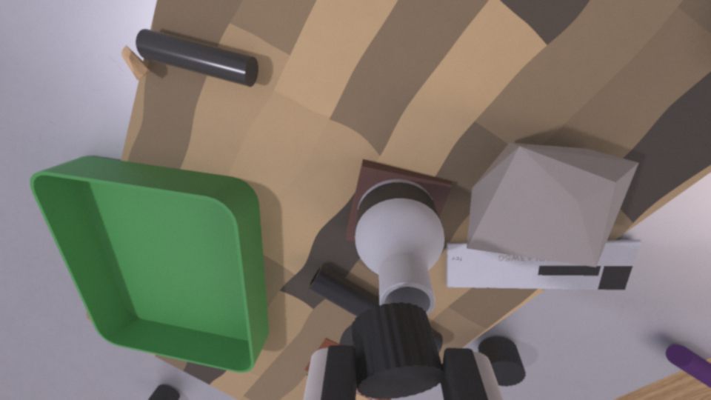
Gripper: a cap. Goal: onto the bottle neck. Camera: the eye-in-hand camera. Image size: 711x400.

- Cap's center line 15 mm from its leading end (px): x=397, y=366
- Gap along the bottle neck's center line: 12.7 mm
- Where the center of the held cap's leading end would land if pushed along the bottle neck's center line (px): x=387, y=296
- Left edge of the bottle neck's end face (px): x=380, y=304
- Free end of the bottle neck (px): x=407, y=303

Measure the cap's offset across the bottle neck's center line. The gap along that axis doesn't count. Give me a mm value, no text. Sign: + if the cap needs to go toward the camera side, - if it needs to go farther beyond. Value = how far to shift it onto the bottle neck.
-4.4

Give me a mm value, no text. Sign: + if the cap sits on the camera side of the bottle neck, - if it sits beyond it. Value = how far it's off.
4.4
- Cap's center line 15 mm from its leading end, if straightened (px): x=391, y=361

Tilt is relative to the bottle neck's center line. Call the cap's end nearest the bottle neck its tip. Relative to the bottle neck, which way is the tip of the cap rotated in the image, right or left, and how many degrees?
Left, 7 degrees

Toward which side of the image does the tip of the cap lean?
Left
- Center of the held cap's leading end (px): x=389, y=323
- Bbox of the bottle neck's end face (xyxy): [380, 283, 434, 321]

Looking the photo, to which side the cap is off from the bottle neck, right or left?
Left
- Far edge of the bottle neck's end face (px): x=408, y=321
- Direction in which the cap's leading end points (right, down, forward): [-0.10, -0.64, 0.77]

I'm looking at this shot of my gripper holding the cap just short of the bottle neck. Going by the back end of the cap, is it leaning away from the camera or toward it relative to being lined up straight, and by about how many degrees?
Away from the camera, 13°
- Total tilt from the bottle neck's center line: 15 deg
